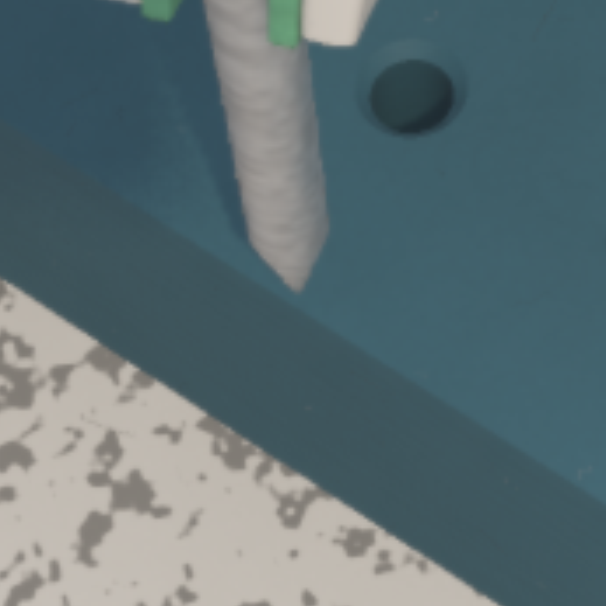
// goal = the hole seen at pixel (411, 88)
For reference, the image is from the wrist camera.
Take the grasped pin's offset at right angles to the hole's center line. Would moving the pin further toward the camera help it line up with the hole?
No
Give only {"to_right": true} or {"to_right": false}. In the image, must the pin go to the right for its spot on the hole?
{"to_right": true}
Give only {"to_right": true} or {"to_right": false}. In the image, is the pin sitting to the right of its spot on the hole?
{"to_right": false}
